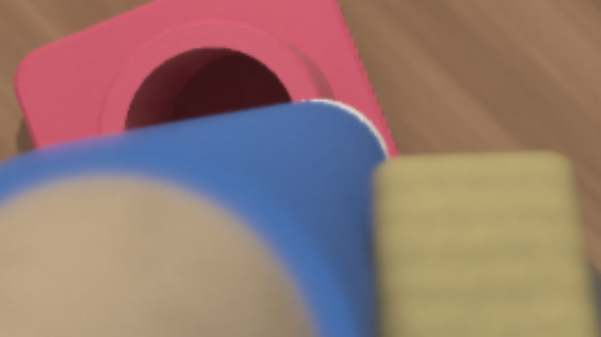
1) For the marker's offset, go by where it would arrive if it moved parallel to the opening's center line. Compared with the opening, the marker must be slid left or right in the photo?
Left
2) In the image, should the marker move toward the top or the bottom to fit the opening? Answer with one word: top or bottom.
top
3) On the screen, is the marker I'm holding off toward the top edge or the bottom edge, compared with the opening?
bottom
